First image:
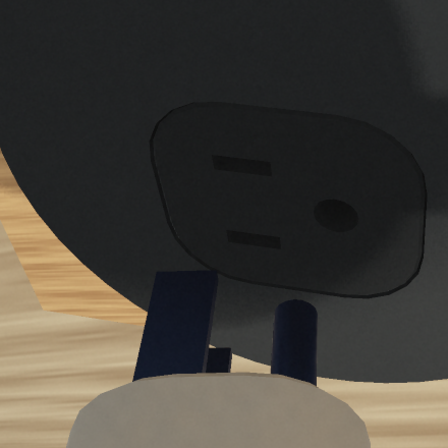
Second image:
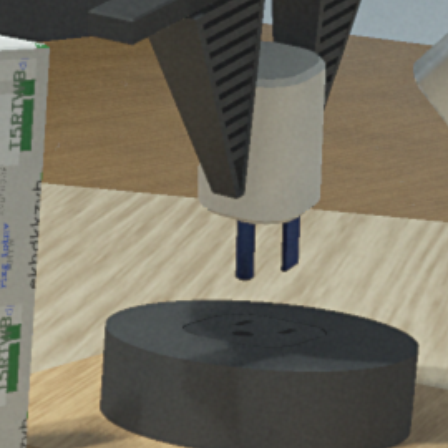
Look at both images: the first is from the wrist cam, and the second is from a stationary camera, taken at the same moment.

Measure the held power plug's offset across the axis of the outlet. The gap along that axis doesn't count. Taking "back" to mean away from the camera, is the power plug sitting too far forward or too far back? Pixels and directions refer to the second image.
too far back

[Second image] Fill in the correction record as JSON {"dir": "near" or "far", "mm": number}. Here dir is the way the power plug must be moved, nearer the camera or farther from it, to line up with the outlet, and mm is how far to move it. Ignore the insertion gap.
{"dir": "near", "mm": 2.1}

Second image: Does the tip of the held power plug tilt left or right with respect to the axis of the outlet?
Right

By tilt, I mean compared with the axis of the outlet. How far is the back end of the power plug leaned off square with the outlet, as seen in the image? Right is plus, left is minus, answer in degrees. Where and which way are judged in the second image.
-2.9°

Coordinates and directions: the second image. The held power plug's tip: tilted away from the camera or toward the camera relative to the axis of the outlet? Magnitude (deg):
Away, 13.1 deg

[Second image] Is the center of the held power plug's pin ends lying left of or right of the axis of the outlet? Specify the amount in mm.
Left, 0.8 mm

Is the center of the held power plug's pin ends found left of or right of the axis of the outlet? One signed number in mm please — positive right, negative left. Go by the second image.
-0.8
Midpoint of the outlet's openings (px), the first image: (288, 209)
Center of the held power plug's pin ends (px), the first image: (243, 312)
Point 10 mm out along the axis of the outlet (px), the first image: (266, 271)
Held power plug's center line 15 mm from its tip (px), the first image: (230, 428)
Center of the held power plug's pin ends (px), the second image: (257, 269)
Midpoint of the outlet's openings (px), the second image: (255, 330)
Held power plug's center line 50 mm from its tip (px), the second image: (262, 77)
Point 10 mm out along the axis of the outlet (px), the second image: (258, 290)
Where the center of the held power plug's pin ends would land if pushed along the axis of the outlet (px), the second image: (252, 328)
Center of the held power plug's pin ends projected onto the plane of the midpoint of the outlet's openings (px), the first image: (278, 217)

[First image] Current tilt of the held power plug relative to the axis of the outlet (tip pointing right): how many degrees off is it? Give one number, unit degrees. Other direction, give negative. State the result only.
-10.9

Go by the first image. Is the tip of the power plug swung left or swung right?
It's swung left.
